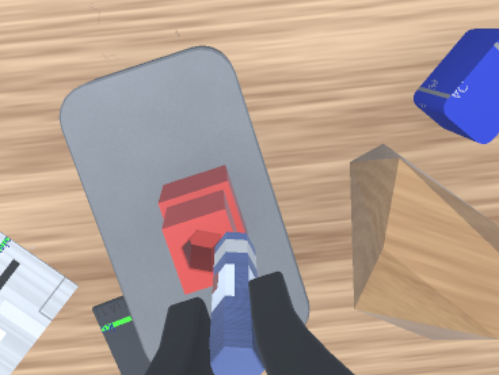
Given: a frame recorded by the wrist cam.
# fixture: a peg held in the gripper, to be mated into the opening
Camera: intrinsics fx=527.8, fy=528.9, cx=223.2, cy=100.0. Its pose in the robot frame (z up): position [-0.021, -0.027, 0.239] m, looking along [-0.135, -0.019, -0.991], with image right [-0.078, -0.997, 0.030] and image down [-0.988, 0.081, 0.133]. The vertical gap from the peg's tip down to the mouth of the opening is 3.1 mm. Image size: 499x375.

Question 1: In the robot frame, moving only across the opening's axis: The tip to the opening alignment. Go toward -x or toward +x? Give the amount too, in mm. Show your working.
Move to the right ≈ -7.9 mm, along [-0.03, -1.00, 0.00]
Move away from the viewer ≈ 2.1 mm, along [-1.00, 0.03, 0.00]
x: -7.9 × -0.03 + 2.1 × -1.0 = -1.9 mm
Answer: -x, 1.9 mm
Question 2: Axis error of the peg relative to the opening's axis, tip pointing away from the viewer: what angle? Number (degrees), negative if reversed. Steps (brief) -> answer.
If it were straight, the peg would be seen about 23° from end-on
It's seen about 31° from end-on
Its back end leans 31 - 23 = 8° away from the viewer, so its tip points toward the viewer
Answer: -8
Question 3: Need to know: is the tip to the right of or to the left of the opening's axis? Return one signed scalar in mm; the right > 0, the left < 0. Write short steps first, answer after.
Tip at (235, 247), opening at (204, 252)
Gap along the axis ≈ 3.1 mm
Pushed straight in, it lands at (234, 242)
Its miss has a component of 30.2 px to the right
Scale that way ≈ 3.81 px/mm
Offset = 30.2 / 3.81 = 7.9 mm
Answer: +7.9
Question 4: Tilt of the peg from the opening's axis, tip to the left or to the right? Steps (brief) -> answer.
Tip at (235, 247)
30 mm back along its center line: (236, 327)
If it were straight, that would be at (242, 308)
The difference has a component of 7.7 px to the left
At about 4.98 px/mm, that's 7.7 / 4.98 = 1.5 mm
Its back end leans asin(1.5 / 30) = 3° that way, so its tip points to the right
Answer: right
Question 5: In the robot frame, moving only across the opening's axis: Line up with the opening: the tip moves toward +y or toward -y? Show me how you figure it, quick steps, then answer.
Move to the right ≈ -7.9 mm, along [-0.03, -1.00, 0.00]
Move away from the viewer ≈ 2.1 mm, along [-1.00, 0.03, 0.00]
y: -7.9 × -1.0 + 2.1 × 0.03 = 8.0 mm
Answer: +y
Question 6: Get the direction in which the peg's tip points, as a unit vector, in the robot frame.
[0.14, -0.06, -0.99]
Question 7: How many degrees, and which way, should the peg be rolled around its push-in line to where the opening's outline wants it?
8° clockwise.
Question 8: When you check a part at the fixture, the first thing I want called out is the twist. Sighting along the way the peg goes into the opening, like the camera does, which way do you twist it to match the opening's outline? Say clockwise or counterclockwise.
clockwise
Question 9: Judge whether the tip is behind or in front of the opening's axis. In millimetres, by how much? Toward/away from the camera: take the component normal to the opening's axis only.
in front, 2.1 mm
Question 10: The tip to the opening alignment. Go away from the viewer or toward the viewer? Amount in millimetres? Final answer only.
away, 2.1 mm
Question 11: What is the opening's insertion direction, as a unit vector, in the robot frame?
[0.00, 0.00, -1.00]
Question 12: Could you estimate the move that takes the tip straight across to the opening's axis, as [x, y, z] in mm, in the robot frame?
[-1.9, 8.0, 0.0]
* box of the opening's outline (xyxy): [183, 231, 226, 272]
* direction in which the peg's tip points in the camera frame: [0.01, -0.27, 0.96]
